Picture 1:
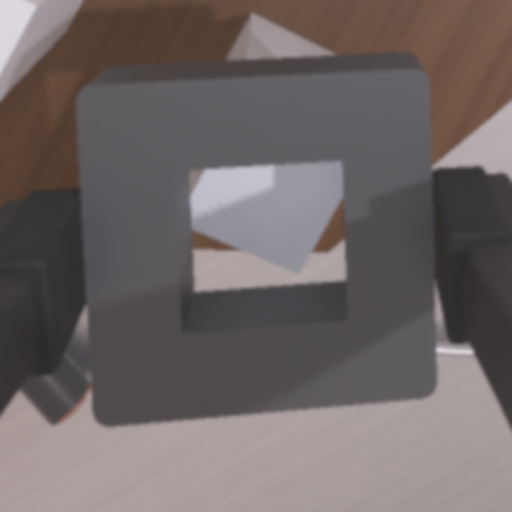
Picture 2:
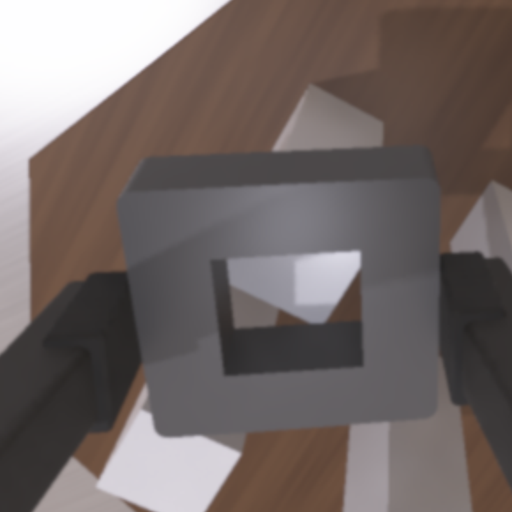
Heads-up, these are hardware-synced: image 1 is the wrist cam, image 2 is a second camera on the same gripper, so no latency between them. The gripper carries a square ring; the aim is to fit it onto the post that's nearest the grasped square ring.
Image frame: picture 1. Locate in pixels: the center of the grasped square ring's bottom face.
(268, 213)

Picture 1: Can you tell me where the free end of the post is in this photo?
(271, 190)

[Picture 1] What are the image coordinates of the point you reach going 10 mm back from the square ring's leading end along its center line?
(262, 247)

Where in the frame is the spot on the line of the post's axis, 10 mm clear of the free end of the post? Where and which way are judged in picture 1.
(271, 225)

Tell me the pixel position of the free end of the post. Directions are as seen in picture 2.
(297, 258)

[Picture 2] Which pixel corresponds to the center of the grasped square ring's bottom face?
(295, 271)

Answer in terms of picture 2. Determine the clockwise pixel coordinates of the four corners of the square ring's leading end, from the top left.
(136, 156), (432, 143), (430, 369), (171, 387)

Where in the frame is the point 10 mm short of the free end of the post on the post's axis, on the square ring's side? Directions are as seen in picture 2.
(287, 295)

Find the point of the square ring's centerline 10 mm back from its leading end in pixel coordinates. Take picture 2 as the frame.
(290, 315)

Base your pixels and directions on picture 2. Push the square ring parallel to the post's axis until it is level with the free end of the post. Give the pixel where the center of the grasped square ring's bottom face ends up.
(299, 254)

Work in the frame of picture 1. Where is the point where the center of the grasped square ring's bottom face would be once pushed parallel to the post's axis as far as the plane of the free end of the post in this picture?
(268, 196)

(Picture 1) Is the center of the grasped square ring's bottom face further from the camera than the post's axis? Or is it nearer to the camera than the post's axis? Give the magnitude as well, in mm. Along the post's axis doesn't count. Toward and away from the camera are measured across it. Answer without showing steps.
1 mm further

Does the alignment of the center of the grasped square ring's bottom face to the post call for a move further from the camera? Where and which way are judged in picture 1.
No

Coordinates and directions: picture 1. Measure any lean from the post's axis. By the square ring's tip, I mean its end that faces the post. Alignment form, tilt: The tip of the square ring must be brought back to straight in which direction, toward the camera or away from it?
The tip must be brought back 4.1° toward the camera.

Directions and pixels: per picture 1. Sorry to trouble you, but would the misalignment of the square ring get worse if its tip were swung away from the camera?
Yes

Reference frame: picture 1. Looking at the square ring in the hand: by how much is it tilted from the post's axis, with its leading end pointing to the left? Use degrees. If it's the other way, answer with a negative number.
-4.0

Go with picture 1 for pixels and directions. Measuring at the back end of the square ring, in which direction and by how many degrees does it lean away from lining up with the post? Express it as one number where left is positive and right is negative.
+4.0°

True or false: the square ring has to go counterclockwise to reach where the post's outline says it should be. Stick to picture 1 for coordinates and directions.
False.

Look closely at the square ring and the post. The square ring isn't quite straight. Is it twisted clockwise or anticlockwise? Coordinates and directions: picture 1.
anticlockwise

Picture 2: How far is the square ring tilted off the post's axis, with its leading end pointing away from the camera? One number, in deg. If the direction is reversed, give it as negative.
-3.1

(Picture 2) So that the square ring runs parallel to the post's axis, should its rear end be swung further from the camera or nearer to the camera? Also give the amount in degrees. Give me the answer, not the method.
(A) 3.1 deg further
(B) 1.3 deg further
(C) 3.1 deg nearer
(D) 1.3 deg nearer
C

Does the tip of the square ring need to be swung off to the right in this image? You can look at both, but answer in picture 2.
Yes.
